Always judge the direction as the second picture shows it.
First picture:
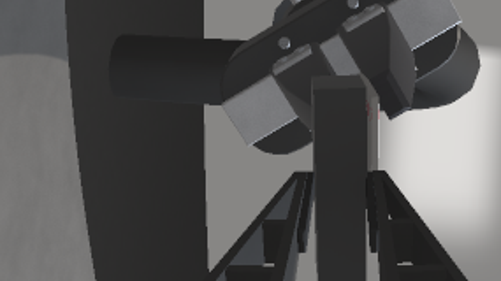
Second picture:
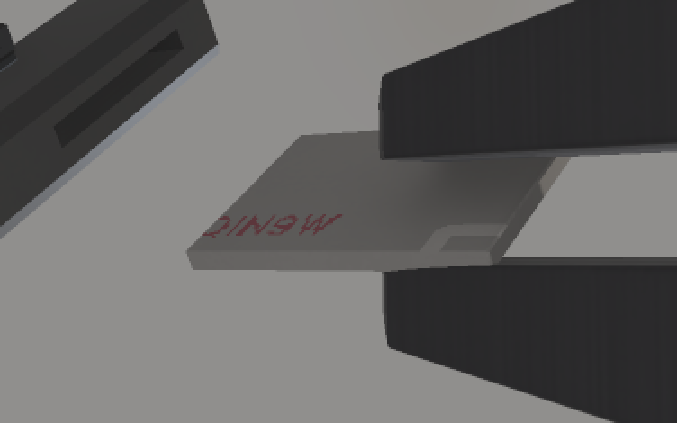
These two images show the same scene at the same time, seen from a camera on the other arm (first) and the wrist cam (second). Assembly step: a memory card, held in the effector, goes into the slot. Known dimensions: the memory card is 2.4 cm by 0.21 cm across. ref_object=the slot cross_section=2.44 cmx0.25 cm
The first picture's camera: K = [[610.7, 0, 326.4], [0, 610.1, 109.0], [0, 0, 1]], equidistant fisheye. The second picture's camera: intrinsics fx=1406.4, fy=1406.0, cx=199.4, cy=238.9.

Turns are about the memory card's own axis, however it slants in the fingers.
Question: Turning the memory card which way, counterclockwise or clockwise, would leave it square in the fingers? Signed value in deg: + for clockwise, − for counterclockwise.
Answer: 29.8
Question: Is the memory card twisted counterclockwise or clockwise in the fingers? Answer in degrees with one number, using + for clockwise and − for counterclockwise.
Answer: -29.8
